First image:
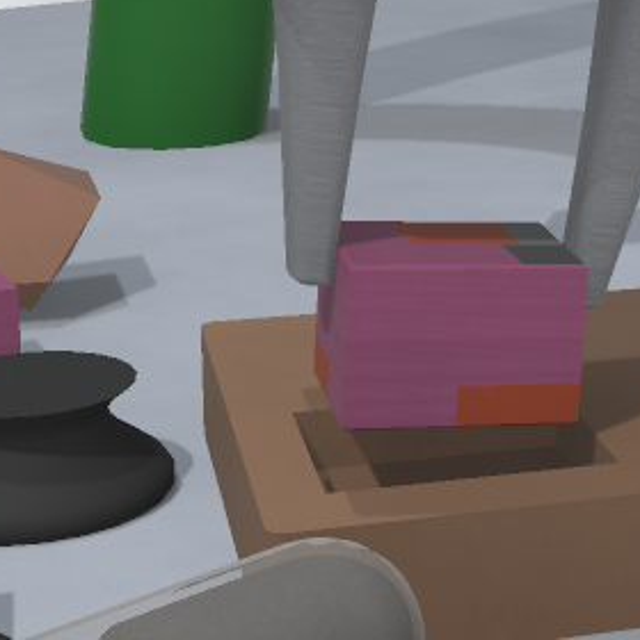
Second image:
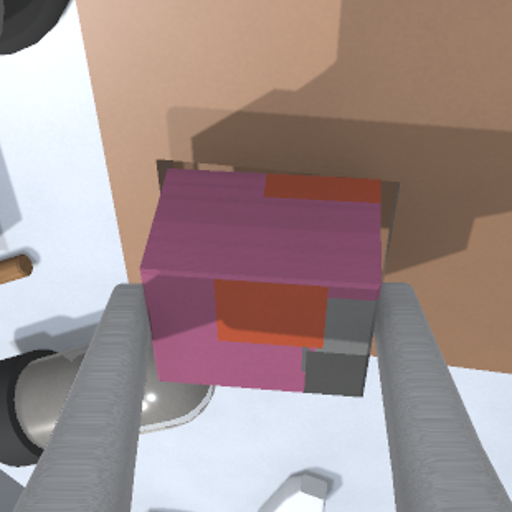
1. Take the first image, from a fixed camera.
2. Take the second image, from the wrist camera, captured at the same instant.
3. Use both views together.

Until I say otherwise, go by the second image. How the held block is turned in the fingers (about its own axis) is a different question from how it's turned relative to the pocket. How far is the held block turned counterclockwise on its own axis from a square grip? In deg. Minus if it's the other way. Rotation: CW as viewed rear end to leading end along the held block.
0.0
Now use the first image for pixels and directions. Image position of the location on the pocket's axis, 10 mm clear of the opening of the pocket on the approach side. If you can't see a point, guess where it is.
(449, 372)
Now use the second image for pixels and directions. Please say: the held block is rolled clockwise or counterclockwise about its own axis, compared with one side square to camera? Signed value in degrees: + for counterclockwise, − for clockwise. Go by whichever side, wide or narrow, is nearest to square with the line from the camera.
4.8
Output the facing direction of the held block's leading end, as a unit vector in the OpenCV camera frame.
[0.12, -0.74, 0.67]
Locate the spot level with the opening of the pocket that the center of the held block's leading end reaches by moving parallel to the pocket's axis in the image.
(275, 218)
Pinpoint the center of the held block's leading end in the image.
(272, 233)
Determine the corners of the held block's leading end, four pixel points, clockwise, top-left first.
(171, 169), (376, 179), (361, 289), (183, 278)
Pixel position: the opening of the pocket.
(274, 243)
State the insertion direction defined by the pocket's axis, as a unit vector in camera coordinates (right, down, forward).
[0.19, -0.73, 0.66]
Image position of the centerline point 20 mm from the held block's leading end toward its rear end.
(261, 317)
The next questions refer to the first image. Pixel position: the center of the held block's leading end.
(442, 399)
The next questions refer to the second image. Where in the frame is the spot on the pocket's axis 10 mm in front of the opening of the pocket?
(265, 282)
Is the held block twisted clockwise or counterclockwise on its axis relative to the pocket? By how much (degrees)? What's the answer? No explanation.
0.0°
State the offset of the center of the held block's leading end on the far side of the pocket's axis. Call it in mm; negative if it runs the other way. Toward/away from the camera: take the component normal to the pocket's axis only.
-6.3
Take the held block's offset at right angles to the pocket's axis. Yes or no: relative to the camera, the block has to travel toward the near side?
No
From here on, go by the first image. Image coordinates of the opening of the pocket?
(449, 436)
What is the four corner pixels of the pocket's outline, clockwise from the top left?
(292, 412), (556, 387), (618, 462), (325, 493)
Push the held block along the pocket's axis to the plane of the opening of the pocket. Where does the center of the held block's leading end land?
(442, 422)
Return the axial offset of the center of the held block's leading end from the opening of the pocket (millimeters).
3.8 mm
